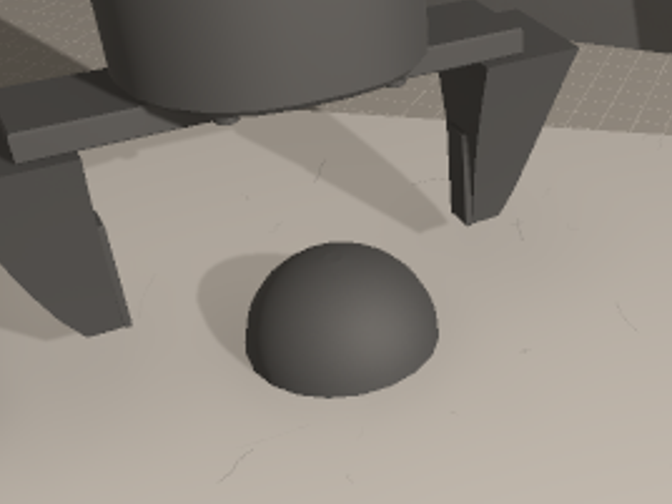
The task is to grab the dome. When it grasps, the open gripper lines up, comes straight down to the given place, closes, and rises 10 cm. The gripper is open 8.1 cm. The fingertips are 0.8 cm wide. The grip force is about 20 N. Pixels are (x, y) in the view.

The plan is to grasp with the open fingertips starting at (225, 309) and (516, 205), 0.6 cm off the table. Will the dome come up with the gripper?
No.
